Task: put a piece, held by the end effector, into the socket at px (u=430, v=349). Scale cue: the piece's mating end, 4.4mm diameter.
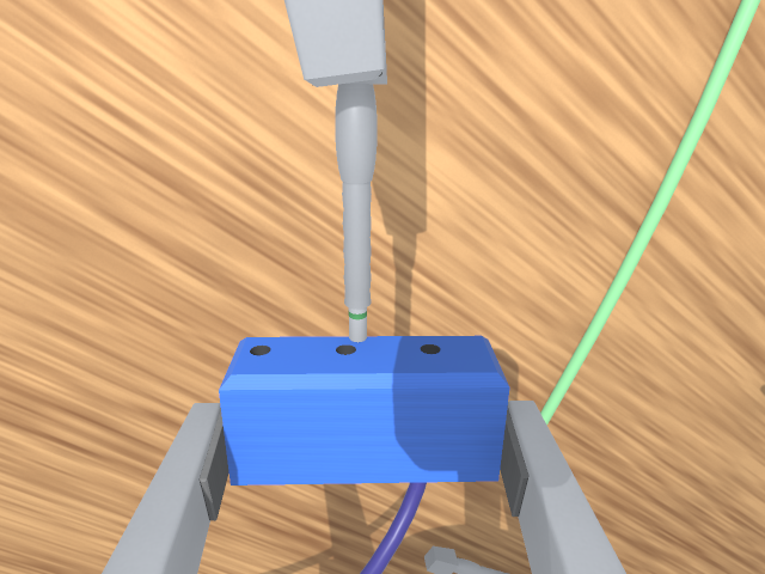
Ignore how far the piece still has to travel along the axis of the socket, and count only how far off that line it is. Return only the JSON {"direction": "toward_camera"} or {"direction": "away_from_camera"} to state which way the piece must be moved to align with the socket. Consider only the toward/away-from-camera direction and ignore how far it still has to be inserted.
{"direction": "toward_camera"}
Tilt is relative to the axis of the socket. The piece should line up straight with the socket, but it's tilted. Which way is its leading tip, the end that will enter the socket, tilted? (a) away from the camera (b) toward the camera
a
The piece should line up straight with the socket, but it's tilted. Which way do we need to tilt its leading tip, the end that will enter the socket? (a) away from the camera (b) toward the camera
b
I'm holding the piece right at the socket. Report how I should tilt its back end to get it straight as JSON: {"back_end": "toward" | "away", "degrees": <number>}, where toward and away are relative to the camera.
{"back_end": "away", "degrees": 3}
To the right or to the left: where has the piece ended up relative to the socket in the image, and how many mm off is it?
To the left, 17.6 mm
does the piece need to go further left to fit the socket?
no
